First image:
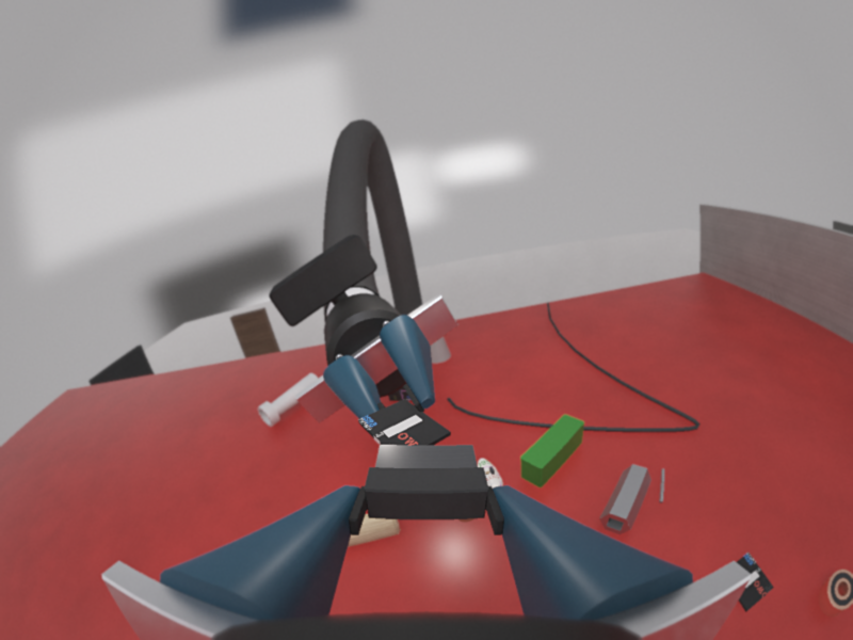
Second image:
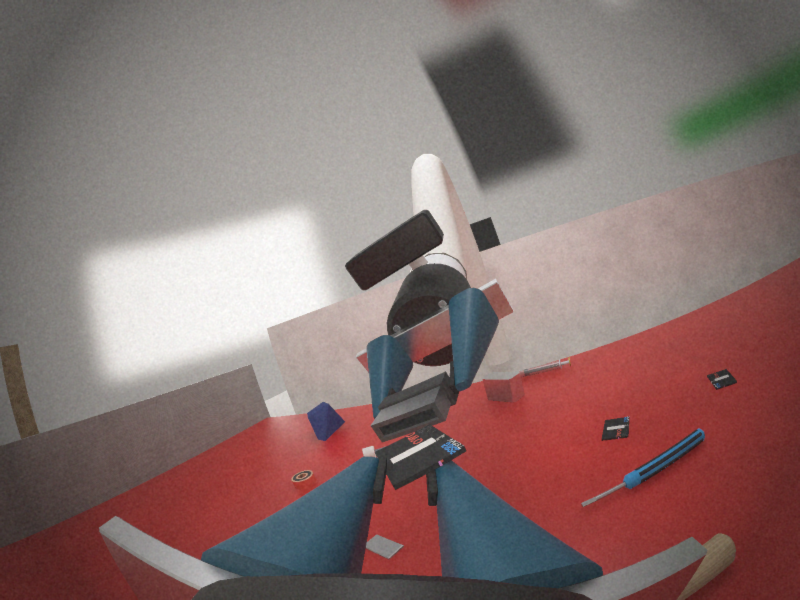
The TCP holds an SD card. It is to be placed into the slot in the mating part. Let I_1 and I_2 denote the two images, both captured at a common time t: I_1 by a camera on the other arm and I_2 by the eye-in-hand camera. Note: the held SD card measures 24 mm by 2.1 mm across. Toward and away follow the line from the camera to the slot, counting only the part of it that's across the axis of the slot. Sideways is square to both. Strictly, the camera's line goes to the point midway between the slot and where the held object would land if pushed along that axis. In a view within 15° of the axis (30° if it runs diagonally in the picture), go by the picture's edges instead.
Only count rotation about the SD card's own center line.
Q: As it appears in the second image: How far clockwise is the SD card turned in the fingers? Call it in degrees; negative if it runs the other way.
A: -26.5

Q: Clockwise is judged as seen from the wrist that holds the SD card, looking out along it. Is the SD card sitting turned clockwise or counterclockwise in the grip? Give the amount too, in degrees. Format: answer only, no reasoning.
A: 26.5 degrees counterclockwise
